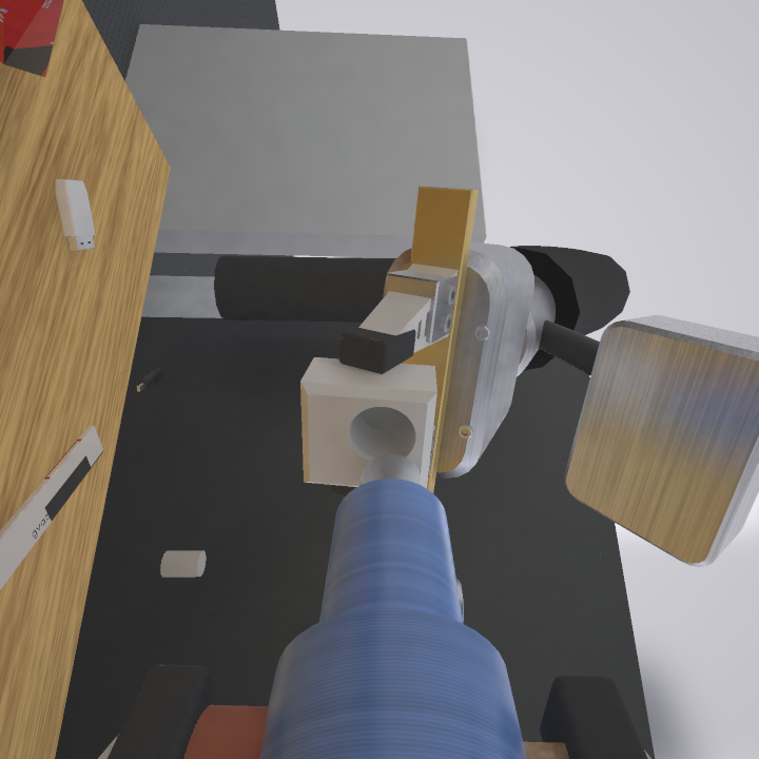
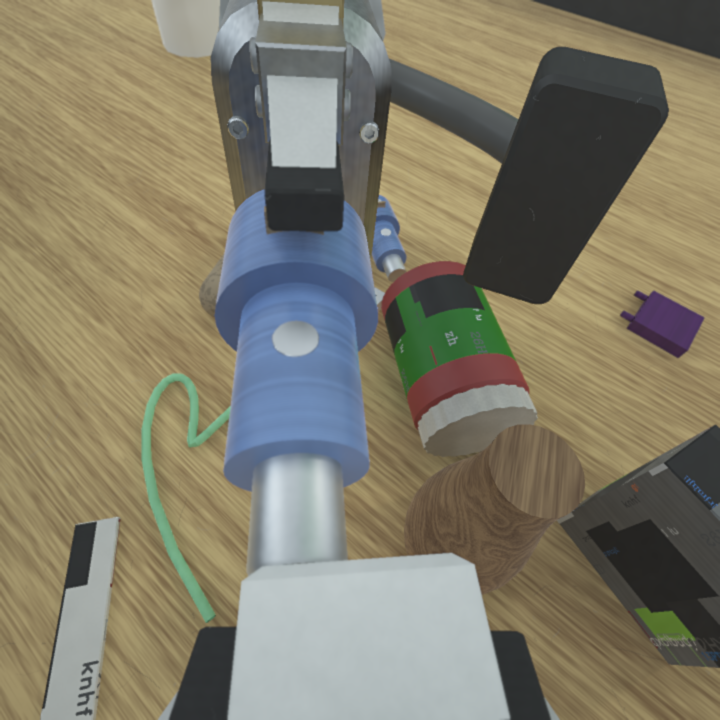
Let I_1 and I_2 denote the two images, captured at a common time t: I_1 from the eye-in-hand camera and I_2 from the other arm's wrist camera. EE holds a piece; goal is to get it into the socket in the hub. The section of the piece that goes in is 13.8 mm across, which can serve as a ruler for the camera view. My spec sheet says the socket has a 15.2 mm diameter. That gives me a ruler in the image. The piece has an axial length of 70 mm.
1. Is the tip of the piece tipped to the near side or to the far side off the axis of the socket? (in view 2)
far side
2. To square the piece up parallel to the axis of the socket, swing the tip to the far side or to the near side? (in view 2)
near side
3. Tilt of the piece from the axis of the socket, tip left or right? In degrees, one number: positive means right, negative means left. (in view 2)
1
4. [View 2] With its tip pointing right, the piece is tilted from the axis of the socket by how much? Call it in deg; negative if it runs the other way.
1
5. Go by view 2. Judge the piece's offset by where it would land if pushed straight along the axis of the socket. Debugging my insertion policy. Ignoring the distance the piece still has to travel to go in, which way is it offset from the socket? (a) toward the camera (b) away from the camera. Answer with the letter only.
a
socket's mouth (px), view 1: (382, 436)
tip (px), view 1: (390, 477)
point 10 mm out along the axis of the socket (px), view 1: (378, 462)
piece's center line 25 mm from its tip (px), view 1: (391, 565)
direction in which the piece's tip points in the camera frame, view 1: [0.02, -0.42, 0.91]
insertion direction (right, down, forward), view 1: [0.08, -0.40, 0.91]
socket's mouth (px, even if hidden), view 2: (374, 577)
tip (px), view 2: (298, 573)
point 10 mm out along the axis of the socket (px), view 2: (368, 507)
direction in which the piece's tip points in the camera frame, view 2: [0.09, 0.79, -0.61]
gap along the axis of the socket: 0.6 mm
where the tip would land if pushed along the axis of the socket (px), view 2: (297, 578)
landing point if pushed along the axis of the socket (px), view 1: (391, 475)
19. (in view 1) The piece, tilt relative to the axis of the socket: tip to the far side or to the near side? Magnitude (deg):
1° to the near side
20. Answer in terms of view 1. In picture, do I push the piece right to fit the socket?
No
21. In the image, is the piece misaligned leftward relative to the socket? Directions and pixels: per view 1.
No
